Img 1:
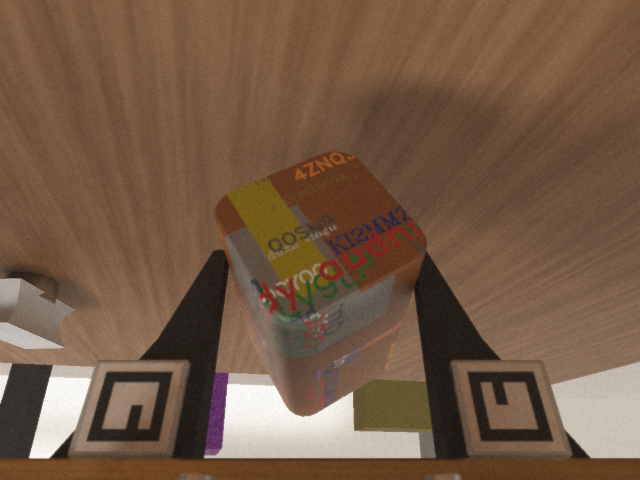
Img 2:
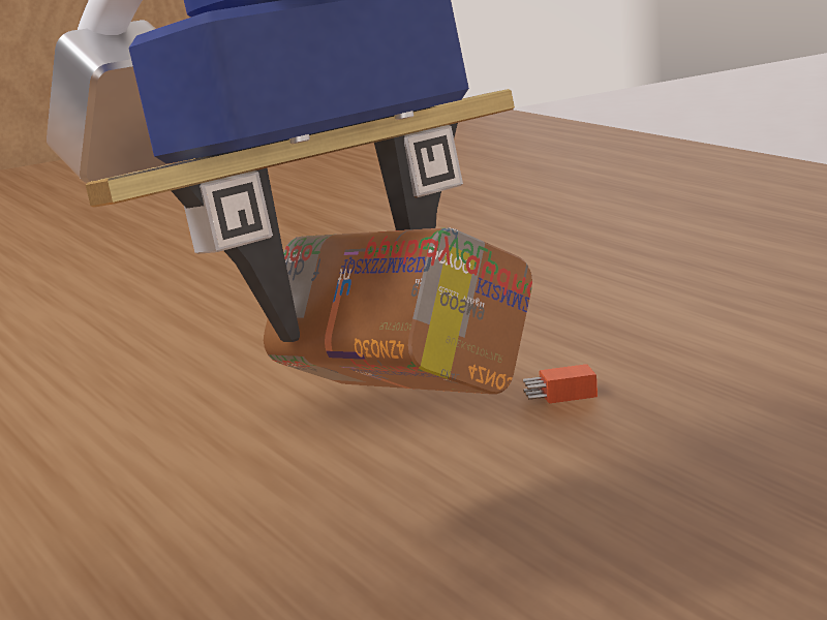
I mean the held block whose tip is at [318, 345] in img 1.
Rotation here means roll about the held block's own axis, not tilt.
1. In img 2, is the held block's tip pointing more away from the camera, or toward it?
Toward
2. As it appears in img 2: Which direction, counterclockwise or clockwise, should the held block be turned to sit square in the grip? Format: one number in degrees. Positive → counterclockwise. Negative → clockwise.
31
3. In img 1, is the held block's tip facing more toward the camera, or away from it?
Away
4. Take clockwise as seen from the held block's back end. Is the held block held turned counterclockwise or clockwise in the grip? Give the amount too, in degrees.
31° counterclockwise
